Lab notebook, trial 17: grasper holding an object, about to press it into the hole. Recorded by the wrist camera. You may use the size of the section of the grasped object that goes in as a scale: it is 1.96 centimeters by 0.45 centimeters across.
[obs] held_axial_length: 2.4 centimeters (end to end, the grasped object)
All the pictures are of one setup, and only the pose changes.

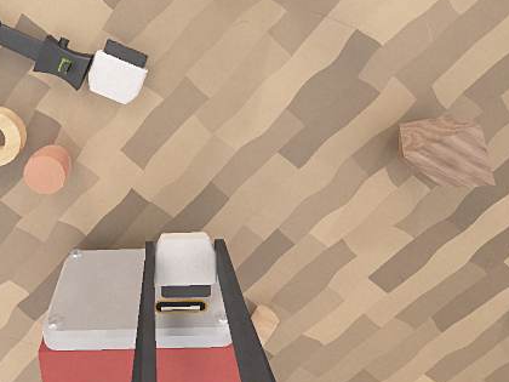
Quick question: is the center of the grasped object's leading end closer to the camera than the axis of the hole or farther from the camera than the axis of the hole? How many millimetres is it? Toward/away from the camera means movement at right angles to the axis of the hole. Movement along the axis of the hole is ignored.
Closer, 1.1 mm
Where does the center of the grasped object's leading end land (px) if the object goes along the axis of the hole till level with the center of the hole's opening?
[186, 308]

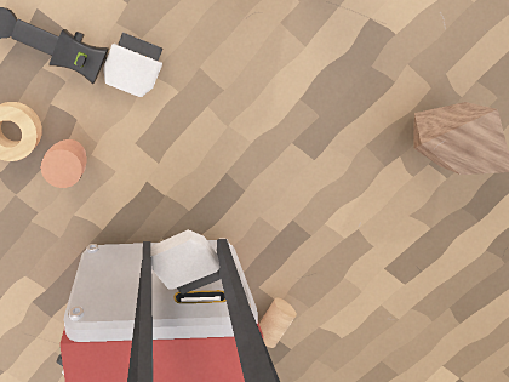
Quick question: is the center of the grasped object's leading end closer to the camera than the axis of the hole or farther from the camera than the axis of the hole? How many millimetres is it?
Farther, 2.3 mm
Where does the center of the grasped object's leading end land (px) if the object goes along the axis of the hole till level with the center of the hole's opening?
[201, 292]
